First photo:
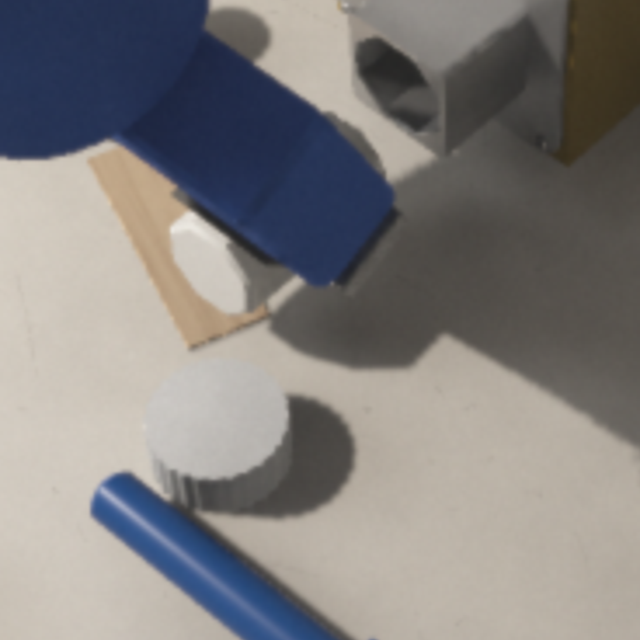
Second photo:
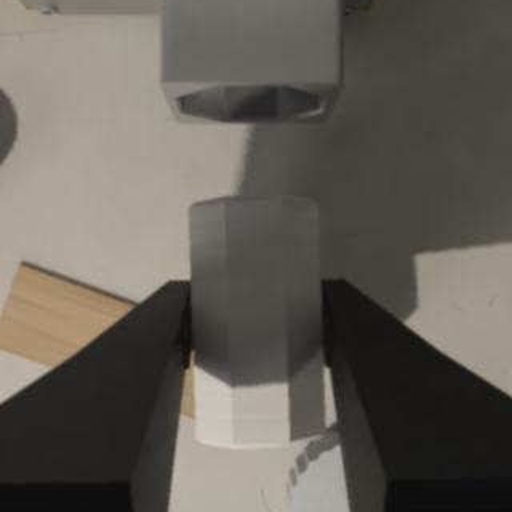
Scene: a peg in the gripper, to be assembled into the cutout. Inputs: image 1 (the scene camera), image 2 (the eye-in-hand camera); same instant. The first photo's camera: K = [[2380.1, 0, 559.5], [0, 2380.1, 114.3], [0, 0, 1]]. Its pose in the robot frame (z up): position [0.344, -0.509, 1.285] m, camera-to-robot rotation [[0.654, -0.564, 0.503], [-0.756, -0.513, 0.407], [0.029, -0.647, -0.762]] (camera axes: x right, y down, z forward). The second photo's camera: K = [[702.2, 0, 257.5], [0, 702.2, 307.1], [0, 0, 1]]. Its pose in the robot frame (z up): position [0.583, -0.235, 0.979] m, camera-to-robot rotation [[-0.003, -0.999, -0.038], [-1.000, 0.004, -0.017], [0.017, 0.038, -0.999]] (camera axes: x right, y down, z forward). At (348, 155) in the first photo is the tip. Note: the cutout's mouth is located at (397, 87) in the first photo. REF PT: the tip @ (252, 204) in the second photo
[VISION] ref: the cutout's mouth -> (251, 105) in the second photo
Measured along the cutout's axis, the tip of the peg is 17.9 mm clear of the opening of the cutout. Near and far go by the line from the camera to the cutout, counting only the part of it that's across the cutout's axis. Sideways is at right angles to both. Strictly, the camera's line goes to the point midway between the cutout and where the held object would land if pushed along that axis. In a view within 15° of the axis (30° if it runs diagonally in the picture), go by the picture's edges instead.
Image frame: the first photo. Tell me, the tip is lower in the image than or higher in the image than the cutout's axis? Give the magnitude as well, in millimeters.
Lower, 5.5 mm
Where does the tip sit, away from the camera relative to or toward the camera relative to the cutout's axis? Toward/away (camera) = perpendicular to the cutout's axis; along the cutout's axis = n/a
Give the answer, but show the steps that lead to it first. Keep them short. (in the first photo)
The first photo: tip at (348, 155), cutout at (397, 87)
The second photo: tip at (252, 204), cutout at (251, 105)
Let g be the gap along the axis, d the offset away from the first photo's camera, and s the offset downward in the first photo
s ≈ 5.5 mm
In the first photo it looks 19.7 mm out along the axis: 0.89 g + 0.46 d = 19.7
In the second photo it looks 0.2 mm across the axis (right is positive): -0.53 d + 0.85 s = 0.2
Solving: g = 17.8 mm, d = 8.4 mm
Answer: Away
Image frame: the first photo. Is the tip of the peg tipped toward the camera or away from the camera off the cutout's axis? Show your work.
If it were straight, the peg would be seen about 64° from end-on
It's seen about 61° from end-on
Its rear end leans 64 - 61 = 3° toward the camera, so its tip points away from the camera
Answer: Away
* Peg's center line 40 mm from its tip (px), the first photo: (234, 250)
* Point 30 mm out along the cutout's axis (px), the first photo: (311, 156)
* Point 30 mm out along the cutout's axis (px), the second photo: (252, 260)
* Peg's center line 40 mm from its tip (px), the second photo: (259, 394)
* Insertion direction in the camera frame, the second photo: [0.00, -1.00, -0.04]
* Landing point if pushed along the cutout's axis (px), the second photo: (252, 117)
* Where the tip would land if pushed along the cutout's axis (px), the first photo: (399, 114)
